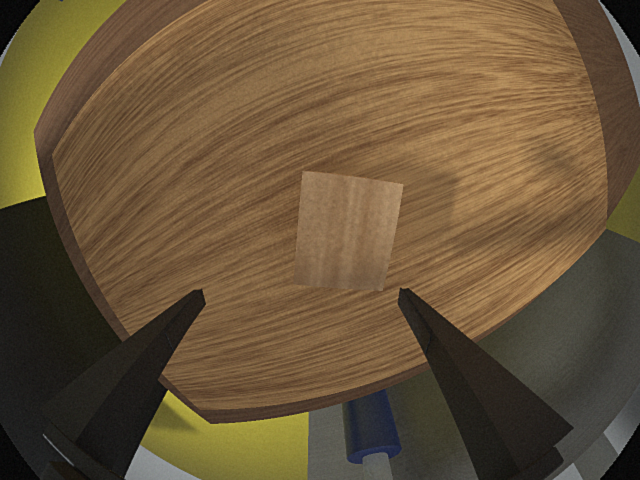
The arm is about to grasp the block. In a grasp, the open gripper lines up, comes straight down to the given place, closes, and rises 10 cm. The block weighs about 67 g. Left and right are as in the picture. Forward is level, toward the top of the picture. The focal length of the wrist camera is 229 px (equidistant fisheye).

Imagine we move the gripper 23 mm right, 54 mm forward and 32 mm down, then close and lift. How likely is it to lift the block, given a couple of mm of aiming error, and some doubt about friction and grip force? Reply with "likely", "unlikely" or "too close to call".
likely
